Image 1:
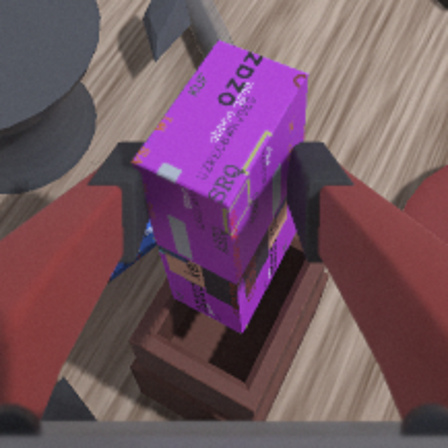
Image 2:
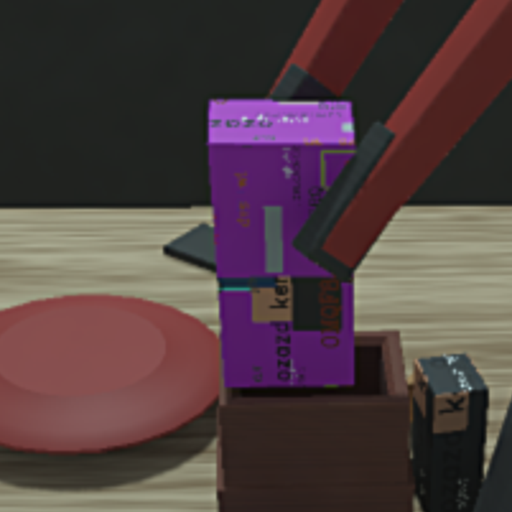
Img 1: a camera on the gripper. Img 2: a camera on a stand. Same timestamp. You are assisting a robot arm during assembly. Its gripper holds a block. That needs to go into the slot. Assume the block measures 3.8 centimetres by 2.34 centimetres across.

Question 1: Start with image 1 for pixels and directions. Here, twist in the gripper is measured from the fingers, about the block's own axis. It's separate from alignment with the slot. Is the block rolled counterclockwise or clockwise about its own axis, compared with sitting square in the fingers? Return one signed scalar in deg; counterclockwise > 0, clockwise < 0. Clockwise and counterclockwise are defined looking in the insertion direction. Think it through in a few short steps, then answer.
Across its bottom, its midline runs from [206, 246] to [270, 278]
Square in the fingers, that would run from [201, 263] to [274, 261]
So it's rolled about 29° clockwise
Final answer: -29

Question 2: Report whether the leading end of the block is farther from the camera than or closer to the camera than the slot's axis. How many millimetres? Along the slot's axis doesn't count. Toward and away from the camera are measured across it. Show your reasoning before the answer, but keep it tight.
Image 1: bottom at [237, 262], slot at [235, 290]
Image 2: bottom at [288, 363], slot at [312, 366]
Let g be the gap along the axis, d the offset away from image 1's camera, and s the offset to the right in image 1
s ≈ 0.3 mm
In image 1 it looks 8.4 mm out along the axis: 0.32 g + 0.95 d = 8.4
In image 2 it looks 0.8 mm out along the axis: 0.85 g - 0.24 d + 0.48 s = 0.8
Solving: g = 3.0 mm, d = 7.8 mm
Final answer: Farther, 7.8 mm

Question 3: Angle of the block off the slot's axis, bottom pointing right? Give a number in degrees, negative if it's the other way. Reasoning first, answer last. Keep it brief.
Bottom at [237, 262]
50 mm back along its center line: [229, 181]
If it were straight, that would be at [241, 188]
The difference has a component of 12.4 px left
At about 3.97 px/mm, that's 12.4 / 3.97 = 3.1 mm
Its upper end leans asin(3.1 / 50) = 4° that way, so its bottom points right
Final answer: 4

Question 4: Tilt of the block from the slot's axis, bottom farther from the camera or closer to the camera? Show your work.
If it were straight, the block would be seen about 21° from end-on
It's seen about 23° from end-on
Its upper end leans 23 - 21 = 2° farther from the camera, so its bottom points closer to the camera
Final answer: Closer
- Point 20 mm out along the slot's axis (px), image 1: [236, 266]
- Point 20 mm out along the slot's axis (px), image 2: [311, 308]
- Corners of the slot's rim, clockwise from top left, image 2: [238, 341], [381, 339], [388, 391], [239, 394]
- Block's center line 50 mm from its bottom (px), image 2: [284, 217]
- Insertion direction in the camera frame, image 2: [-0.07, 0.77, 0.64]
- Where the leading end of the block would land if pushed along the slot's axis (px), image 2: [288, 371]
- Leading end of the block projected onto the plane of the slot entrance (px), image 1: [237, 265]

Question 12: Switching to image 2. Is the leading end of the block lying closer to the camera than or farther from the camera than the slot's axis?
Closer
